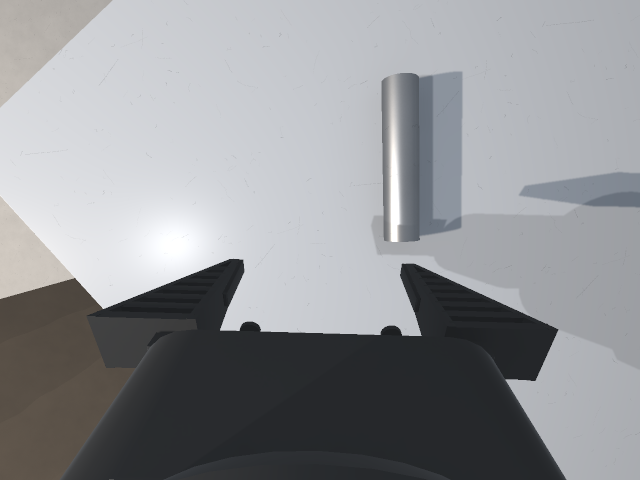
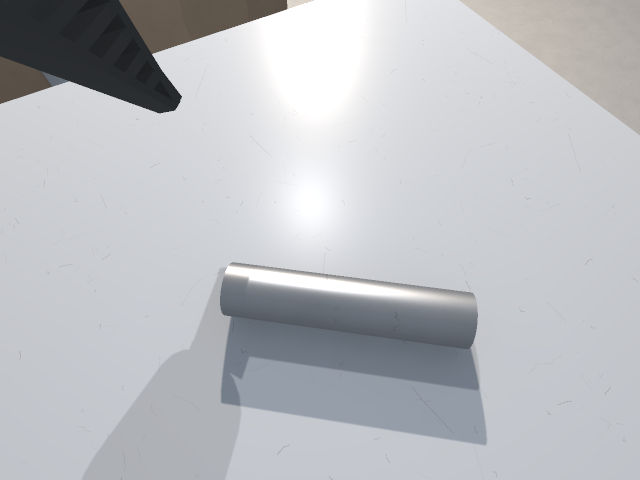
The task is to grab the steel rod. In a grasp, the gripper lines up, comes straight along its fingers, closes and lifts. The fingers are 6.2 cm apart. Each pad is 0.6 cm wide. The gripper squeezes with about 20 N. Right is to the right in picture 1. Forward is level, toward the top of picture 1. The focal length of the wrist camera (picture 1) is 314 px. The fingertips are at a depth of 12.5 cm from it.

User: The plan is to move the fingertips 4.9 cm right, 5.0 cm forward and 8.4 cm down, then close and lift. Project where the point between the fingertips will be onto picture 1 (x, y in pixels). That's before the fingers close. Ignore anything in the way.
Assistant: [399, 166]

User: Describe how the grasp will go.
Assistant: It's held firmly, and lifts cleanly.

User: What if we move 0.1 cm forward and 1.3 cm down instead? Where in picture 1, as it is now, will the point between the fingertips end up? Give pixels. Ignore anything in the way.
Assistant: [322, 259]

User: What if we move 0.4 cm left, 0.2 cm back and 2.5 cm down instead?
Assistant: [314, 261]

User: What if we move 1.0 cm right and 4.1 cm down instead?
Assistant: [341, 252]

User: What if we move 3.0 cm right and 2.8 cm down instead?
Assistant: [385, 256]

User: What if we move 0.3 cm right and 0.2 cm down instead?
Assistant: [329, 266]

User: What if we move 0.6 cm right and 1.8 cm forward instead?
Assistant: [338, 223]
